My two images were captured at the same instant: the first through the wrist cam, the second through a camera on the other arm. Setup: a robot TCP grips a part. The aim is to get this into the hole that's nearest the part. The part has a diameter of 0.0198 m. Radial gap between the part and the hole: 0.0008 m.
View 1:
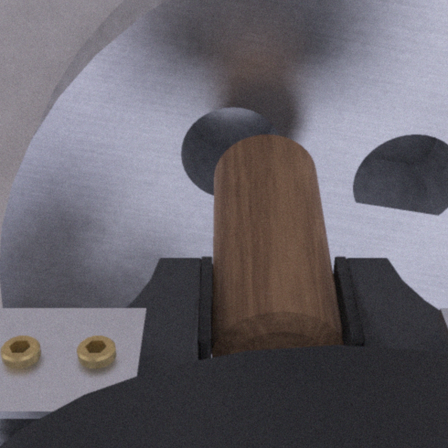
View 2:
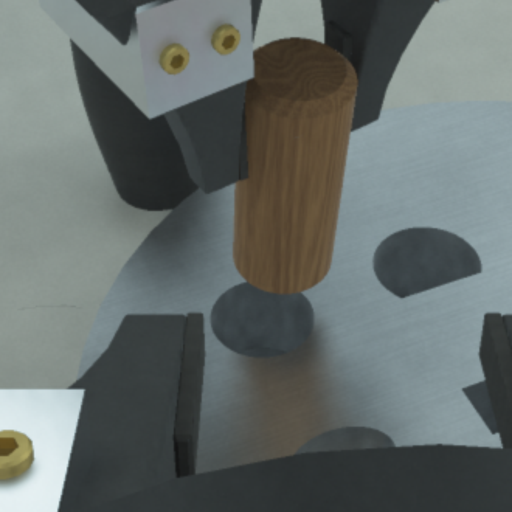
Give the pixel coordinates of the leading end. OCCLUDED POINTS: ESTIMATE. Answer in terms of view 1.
x=264, y=172
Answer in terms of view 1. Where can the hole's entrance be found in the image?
x=232, y=155
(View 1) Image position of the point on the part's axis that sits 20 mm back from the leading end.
x=269, y=239
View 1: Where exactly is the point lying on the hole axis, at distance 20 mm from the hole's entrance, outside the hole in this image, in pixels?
x=233, y=207
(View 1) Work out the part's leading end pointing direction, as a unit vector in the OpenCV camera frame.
[0.00, -0.69, 0.72]
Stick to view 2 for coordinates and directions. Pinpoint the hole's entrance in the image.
x=262, y=317
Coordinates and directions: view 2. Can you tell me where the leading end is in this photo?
x=281, y=261
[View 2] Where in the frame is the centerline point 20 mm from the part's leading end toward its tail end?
x=287, y=191
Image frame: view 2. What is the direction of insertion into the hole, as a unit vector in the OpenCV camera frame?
[0.00, 0.65, 0.76]
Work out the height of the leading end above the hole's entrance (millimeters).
11
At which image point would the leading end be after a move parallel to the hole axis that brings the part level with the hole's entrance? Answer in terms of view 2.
x=281, y=298
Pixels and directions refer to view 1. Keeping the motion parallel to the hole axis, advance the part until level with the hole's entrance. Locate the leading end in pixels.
x=262, y=145
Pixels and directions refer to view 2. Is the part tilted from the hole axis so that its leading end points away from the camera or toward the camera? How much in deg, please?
4 degrees away
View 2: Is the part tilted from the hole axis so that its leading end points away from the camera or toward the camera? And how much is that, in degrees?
4 degrees away
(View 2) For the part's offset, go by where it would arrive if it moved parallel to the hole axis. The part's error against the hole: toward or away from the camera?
Away
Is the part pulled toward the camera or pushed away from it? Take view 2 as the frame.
pushed
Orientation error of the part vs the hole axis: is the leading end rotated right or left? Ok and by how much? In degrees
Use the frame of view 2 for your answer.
3 degrees left
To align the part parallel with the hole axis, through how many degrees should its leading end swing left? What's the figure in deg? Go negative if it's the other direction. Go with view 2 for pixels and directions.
-3
